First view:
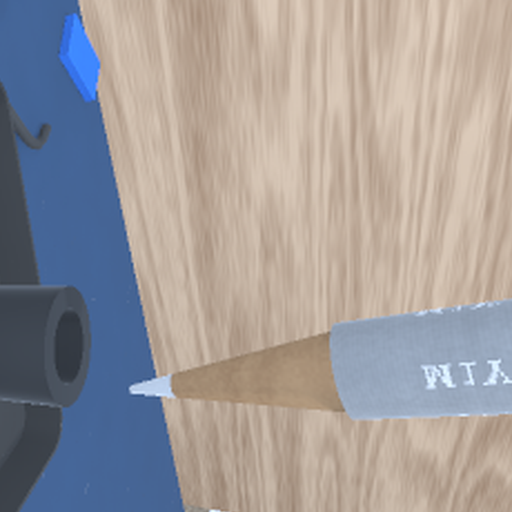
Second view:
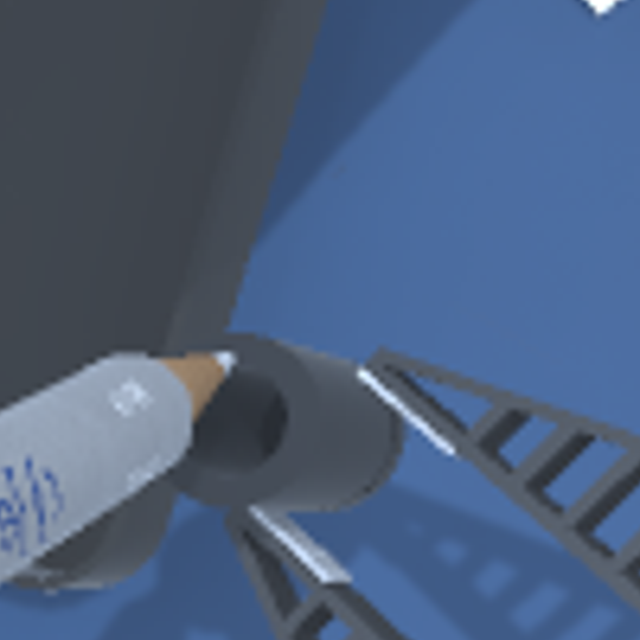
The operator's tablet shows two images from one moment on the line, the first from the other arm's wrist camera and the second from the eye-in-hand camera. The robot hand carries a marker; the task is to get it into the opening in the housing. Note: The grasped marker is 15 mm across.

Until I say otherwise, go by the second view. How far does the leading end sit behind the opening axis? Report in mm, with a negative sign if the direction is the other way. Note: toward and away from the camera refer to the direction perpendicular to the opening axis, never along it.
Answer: -1.7
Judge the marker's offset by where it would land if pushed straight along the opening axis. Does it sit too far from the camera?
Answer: No.
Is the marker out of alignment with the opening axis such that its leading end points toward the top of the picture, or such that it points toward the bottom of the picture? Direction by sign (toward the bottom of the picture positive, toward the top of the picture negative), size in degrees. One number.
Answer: -15
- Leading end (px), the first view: (131, 389)
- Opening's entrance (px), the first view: (69, 346)
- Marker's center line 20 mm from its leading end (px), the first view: (239, 380)
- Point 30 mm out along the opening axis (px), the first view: (233, 355)
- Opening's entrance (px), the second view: (231, 420)
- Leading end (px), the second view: (229, 358)
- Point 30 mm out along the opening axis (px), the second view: (152, 408)
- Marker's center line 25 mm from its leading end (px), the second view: (163, 397)
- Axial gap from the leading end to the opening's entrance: 11.9 mm
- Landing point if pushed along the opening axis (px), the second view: (257, 365)
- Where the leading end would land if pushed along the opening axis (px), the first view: (73, 384)
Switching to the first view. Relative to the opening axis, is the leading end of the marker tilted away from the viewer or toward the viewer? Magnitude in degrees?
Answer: Away, 12°
